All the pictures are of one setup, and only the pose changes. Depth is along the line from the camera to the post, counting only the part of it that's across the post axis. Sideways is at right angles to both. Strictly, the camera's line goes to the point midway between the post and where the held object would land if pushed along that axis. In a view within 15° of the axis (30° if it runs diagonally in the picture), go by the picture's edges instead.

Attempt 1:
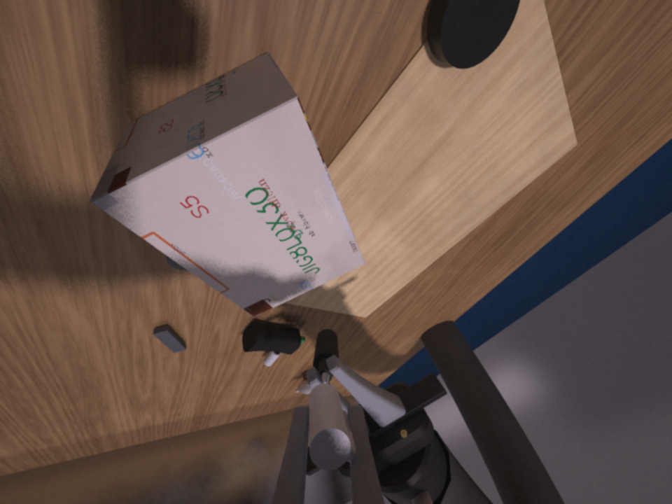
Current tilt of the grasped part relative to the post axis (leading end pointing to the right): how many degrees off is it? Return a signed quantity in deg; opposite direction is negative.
-5
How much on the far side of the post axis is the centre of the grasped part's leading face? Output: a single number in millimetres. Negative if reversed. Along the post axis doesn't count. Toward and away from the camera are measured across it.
-6
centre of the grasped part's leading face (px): (324, 398)
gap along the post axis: 24 mm

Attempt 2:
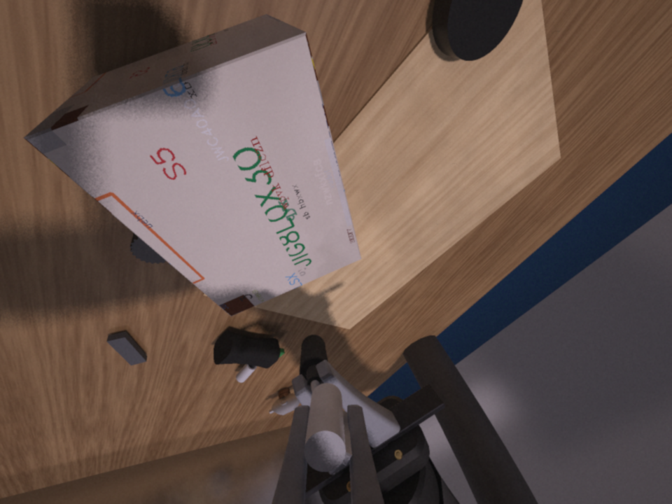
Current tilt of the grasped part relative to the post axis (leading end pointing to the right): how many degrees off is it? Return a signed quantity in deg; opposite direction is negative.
5
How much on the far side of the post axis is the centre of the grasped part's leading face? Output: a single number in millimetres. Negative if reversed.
1
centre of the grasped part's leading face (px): (326, 397)
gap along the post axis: 2 mm

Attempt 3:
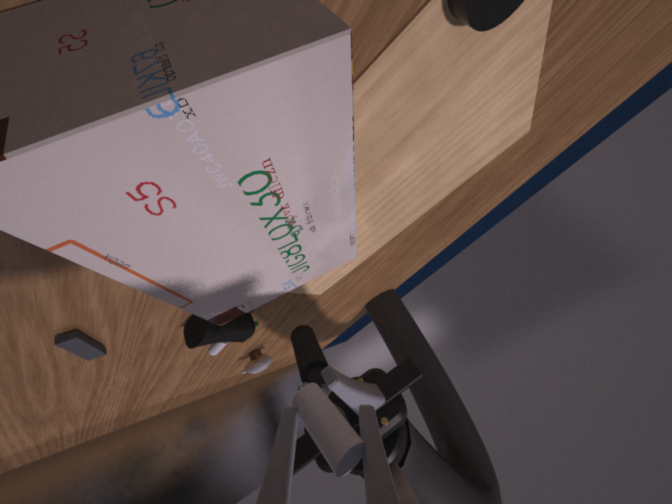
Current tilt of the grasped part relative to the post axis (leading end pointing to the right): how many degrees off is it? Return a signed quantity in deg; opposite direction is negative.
-18
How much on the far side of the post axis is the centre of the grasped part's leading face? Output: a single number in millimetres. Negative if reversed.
-10
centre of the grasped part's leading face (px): (305, 395)
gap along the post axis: 3 mm

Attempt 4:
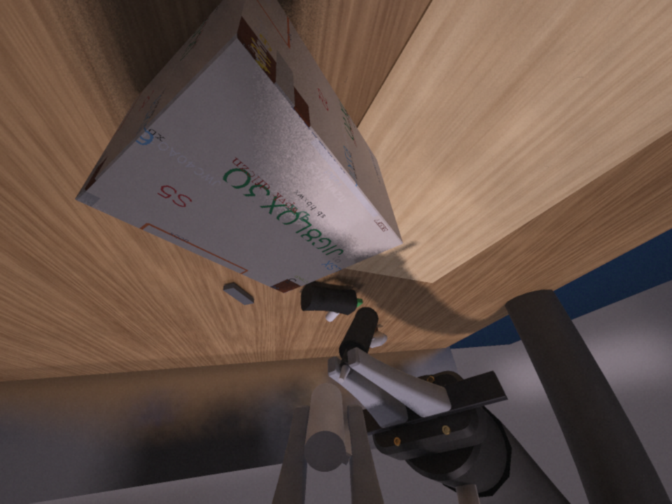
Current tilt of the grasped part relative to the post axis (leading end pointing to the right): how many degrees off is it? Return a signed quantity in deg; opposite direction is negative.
-12
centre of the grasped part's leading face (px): (326, 397)
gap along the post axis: 13 mm

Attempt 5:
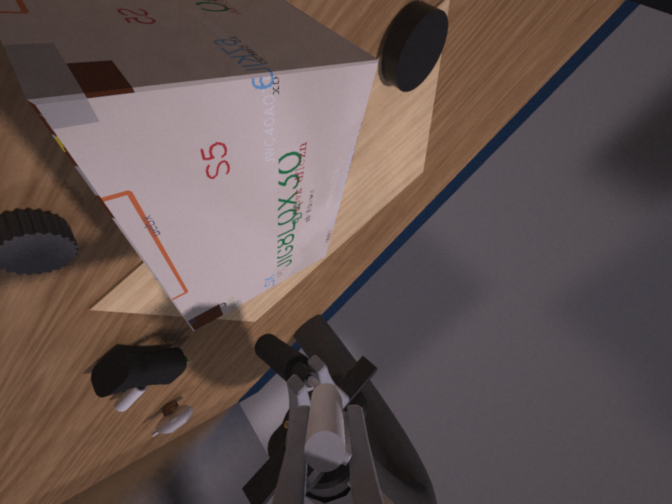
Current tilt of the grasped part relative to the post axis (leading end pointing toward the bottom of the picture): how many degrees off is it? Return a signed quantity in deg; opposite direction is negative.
-24
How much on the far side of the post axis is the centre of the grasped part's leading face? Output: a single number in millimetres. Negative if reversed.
-3
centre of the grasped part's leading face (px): (326, 397)
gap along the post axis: 9 mm

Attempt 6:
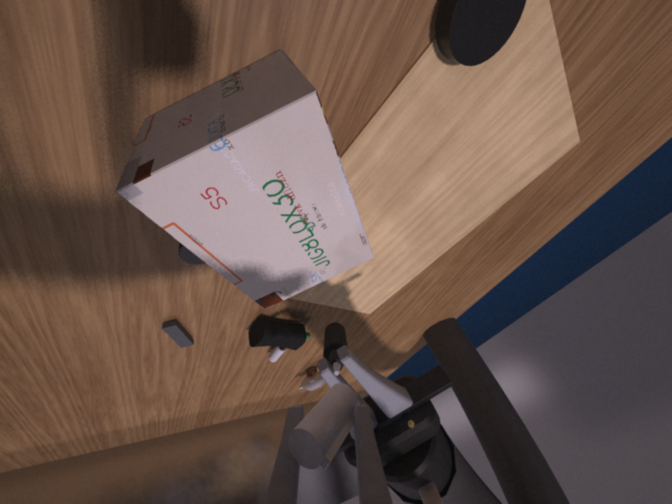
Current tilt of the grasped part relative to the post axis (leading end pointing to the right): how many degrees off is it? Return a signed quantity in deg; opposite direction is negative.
28
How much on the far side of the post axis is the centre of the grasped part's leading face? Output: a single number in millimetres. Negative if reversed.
-2
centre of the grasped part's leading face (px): (343, 398)
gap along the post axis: 28 mm
